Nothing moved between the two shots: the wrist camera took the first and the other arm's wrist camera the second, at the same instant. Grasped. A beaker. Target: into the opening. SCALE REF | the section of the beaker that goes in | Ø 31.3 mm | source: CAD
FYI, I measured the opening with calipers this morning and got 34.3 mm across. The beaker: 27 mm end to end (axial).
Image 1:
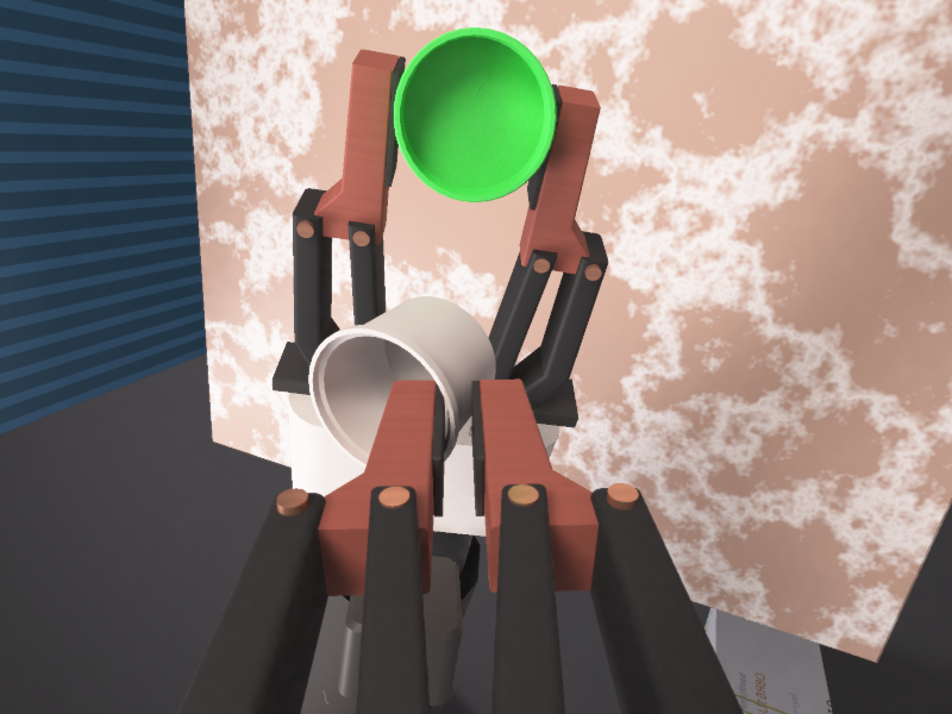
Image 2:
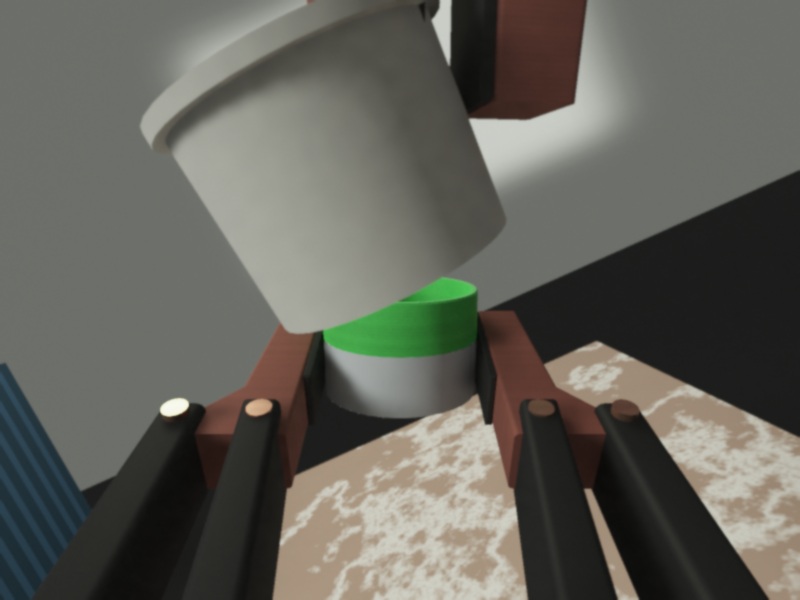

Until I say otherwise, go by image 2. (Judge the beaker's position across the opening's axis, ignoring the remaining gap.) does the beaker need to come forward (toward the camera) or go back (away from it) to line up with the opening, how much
back, 54 mm
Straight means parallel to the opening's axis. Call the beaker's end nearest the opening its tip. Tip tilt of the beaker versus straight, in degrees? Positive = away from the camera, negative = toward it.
+5°
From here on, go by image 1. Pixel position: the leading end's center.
[437, 356]
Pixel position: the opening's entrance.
[475, 120]
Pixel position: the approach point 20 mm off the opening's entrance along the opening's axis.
[478, 128]
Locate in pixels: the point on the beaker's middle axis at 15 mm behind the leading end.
[406, 383]
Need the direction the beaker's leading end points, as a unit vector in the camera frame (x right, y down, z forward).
[0.42, -0.41, 0.81]
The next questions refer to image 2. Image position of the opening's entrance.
[400, 287]
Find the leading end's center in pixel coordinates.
[392, 267]
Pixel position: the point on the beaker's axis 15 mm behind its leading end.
[338, 160]
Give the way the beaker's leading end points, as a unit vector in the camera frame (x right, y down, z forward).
[0.44, 0.86, 0.27]
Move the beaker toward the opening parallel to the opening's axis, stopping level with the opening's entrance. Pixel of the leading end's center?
[392, 359]
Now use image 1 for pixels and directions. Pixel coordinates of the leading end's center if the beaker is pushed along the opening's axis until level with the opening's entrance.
[438, 335]
